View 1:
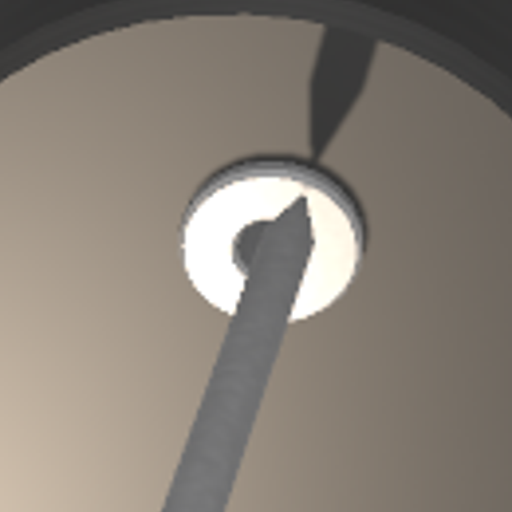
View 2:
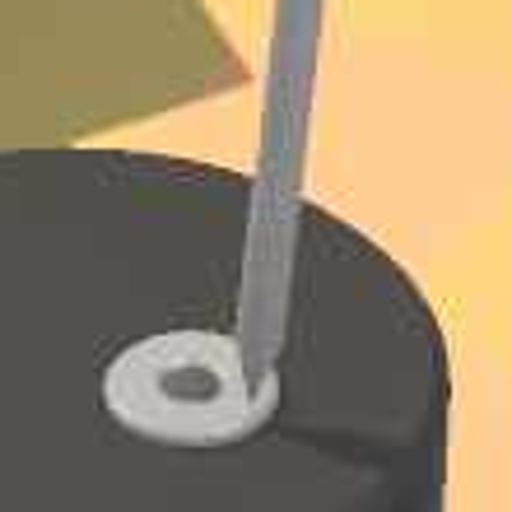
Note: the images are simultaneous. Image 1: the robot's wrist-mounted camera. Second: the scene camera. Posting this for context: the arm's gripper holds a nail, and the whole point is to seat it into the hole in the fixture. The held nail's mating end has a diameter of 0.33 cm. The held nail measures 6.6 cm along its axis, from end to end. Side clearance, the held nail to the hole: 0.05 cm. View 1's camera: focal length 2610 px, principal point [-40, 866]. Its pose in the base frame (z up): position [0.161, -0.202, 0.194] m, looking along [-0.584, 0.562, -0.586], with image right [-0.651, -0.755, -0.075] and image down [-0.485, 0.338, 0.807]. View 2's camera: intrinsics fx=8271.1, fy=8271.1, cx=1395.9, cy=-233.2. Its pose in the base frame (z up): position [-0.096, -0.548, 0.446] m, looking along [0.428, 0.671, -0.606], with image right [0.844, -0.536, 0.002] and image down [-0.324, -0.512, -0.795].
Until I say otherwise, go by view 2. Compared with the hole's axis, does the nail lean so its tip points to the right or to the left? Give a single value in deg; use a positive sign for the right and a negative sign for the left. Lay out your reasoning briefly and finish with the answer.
Tip at [251, 400]
30 mm back along its center line: [296, 29]
If it were straight, that would be at [264, 53]
The difference has a component of 31.5 px to the right
At about 14.78 px/mm, that's 31.5 / 14.78 = 2.1 mm
Its back end leans asin(2.1 / 30) = 4° that way, so its tip points to the left
Final answer: -4

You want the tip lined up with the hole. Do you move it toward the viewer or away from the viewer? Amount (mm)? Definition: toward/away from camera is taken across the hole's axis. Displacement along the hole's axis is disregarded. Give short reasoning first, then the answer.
View 2: tip at [251, 400], hole at [192, 380]
View 1: tip at [302, 198], hole at [269, 251]
Let g be the gap along the axis, d the offset away from view 2's camera, and s the offset to the right in view 2
s ≈ 4.2 mm
In view 2 it looks -1.3 mm out along the axis: 0.79 g + 0.62 d = -1.3
In view 1 it looks 1.7 mm across the axis (right is positive): -0.97 d - 0.24 s = 1.7
Solving: g = 0.5 mm, d = -2.8 mm
Final answer: 2.8 mm away

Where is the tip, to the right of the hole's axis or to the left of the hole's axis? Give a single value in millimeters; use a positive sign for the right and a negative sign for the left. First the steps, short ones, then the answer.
Tip at [251, 400], hole at [192, 380]
Gap along the axis ≈ 0.6 mm
Pushed straight in, it lands at [251, 406]
Its miss has a component of 59.9 px to the right
Scale that way ≈ 14.38 px/mm
Offset = 59.9 / 14.38 = 4.2 mm
Final answer: +4.2

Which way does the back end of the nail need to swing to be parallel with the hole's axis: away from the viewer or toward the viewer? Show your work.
If it were straight, the nail would be seen about 52° from end-on
It's seen about 58° from end-on
Its back end leans 58 - 52 = 6° away from the viewer, so its tip points toward the viewer
Final answer: toward
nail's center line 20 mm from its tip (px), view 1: [240, 374]
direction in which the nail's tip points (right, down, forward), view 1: [0.27, -0.69, 0.67]
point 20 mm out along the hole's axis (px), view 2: [199, 152]
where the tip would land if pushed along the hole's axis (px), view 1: [303, 193]

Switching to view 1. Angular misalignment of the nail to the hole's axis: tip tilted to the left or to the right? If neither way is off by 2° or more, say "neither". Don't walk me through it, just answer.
right
